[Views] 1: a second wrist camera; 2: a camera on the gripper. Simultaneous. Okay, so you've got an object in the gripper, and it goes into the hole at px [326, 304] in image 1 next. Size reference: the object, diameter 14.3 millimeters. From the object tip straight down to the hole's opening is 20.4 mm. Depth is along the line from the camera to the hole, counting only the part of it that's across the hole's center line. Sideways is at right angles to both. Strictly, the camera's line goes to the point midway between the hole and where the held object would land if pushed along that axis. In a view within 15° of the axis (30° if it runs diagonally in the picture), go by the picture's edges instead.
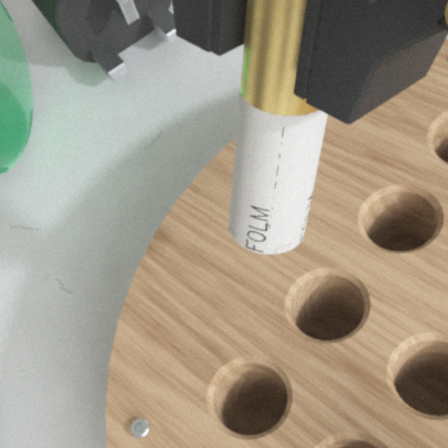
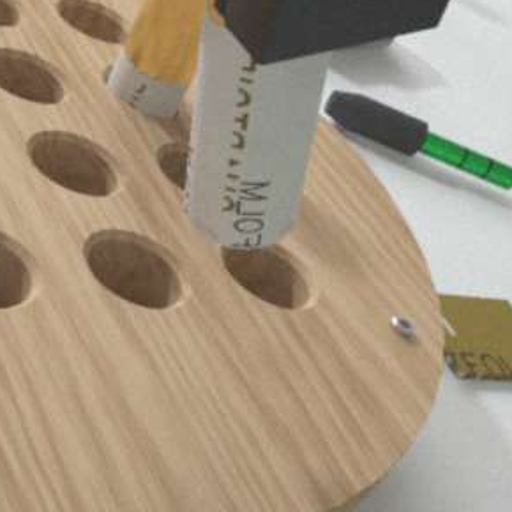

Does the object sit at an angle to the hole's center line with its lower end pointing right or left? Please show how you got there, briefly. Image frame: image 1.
Lower end at x=266, y=229
30 mm back along its center line: x=285, y=88
If it were straight, that would be at x=234, y=126
The difference has a component of 59.6 px right
At about 6.57 px/mm, that's 59.6 / 6.57 = 9.1 mm
Its tail end leans asin(9.1 / 30) = 18° that way, so its lower end points left
=> left
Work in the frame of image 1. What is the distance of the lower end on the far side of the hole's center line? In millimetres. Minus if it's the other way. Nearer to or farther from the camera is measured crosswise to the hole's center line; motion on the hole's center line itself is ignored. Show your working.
Image 1: lower end at x=266, y=229, hole at x=326, y=304
Image 2: lower end at x=239, y=211, hole at x=138, y=267
Let g be the gap along the axis, d the offset away from image 1's camera, and s the offset to the right in image 1
s ≈ -7.7 mm
In image 1 it looks 16.1 mm out along the axis: 0.43 g + 0.9 d + 0.05 s = 16.1
In image 2 it looks 12.3 mm out along the axis: 0.83 g - 0.56 d - 0.03 s = 12.3
Solving: g = 20.3 mm, d = 8.6 mm
=> 8.6
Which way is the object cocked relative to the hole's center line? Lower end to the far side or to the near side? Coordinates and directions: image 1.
near side
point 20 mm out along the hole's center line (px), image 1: x=317, y=257
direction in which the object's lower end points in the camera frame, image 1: [0.00, 0.68, 0.73]
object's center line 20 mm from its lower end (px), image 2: x=260, y=80
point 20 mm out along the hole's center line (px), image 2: x=195, y=158
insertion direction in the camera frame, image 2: [-0.35, 0.72, 0.60]
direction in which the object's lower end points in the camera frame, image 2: [0.00, 0.68, 0.73]
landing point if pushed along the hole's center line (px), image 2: x=174, y=324
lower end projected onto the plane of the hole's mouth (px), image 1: x=281, y=278
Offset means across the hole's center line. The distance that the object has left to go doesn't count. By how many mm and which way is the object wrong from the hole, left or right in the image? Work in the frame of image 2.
8.4 mm right
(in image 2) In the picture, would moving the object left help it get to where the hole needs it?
Yes
